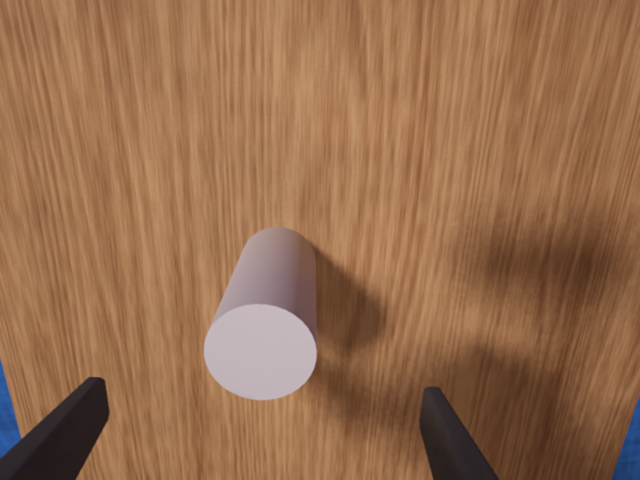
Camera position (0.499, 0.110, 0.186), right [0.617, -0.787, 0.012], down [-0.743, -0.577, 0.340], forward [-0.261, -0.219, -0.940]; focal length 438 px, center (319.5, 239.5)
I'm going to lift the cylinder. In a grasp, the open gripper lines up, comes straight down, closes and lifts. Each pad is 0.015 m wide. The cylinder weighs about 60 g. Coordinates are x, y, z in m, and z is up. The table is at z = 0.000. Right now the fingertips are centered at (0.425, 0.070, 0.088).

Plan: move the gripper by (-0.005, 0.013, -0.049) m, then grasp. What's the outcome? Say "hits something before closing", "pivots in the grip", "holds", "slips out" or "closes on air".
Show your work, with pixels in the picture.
Open fingertips: (129, 299) and (357, 307)
Their height above the table: 0.039 m
Way in: clear.
The fingers overlap it by 0.034 m from their tips.
Width at the pads: 0.033 m
Once gripped, the pads press on it head-on.
Weight: about 60 g
Center of mass: (271, 298), 0.001 m horizontally from the middle of where it's gripped
The pads can hold that.
Answer: holds
